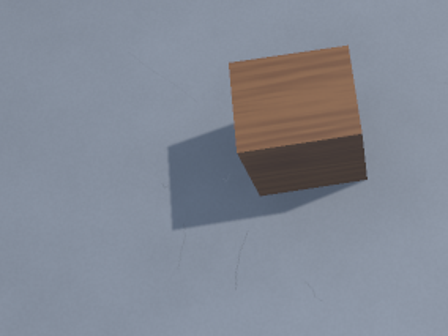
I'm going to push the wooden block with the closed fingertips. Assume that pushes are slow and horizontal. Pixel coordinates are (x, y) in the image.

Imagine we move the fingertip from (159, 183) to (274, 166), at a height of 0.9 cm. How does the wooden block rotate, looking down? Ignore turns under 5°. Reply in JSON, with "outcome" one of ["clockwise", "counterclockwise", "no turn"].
{"outcome": "counterclockwise"}

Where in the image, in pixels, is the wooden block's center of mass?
(301, 124)
